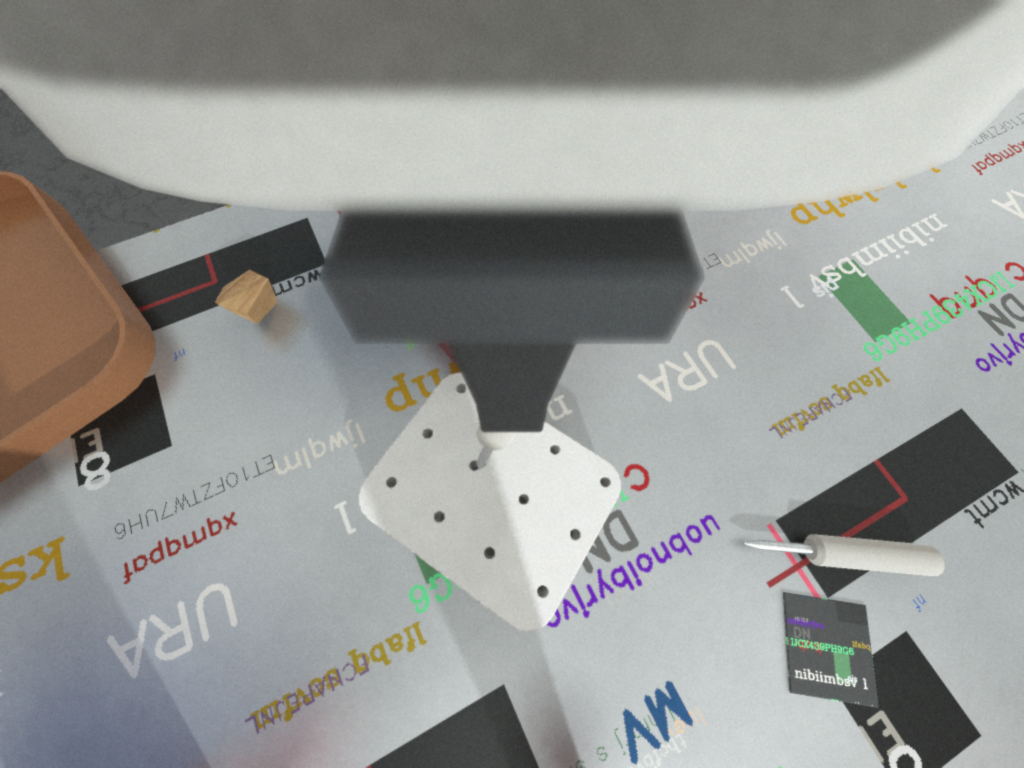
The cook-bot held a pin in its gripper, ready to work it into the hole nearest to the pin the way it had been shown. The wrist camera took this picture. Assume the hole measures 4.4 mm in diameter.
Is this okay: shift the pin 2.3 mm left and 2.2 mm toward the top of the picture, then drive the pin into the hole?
No. Tilt the pin's top 13° left and 16° toward the bottom of the picture, pivoting on its tip. Then make that move, and push it straight in.
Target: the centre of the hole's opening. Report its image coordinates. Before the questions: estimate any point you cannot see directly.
(474, 465)
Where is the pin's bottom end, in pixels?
(479, 469)
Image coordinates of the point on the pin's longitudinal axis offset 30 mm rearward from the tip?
(493, 435)
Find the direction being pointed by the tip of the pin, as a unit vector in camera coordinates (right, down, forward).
[-0.24, 0.56, 0.79]
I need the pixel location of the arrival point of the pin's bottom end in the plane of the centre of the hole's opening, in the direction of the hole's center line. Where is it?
(479, 470)
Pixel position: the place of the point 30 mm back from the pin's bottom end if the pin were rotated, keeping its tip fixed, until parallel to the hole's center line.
(473, 457)
